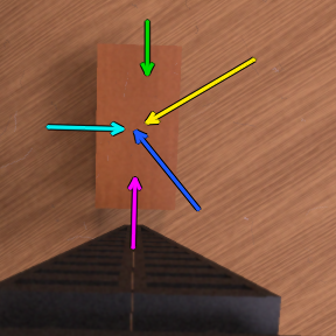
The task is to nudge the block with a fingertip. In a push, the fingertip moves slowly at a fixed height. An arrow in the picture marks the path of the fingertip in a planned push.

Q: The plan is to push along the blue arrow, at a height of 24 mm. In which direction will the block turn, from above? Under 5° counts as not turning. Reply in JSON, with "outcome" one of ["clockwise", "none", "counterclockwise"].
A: {"outcome": "clockwise"}
